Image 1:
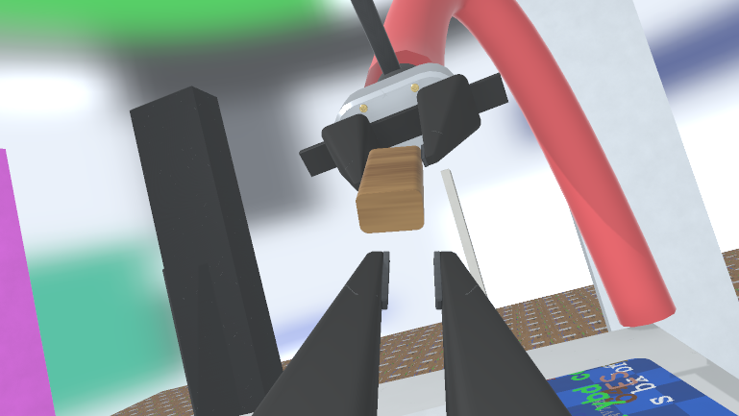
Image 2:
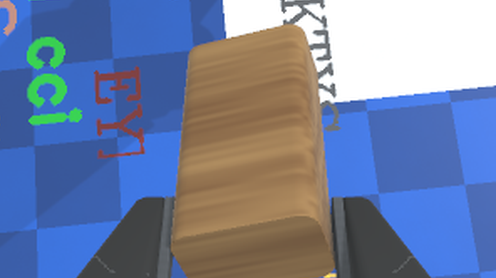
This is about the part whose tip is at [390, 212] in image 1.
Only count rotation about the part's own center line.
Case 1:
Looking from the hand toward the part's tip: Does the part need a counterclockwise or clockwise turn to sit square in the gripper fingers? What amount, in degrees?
clockwise, 17°
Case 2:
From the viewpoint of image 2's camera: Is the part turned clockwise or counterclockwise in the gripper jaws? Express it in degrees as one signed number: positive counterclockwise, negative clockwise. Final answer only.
17
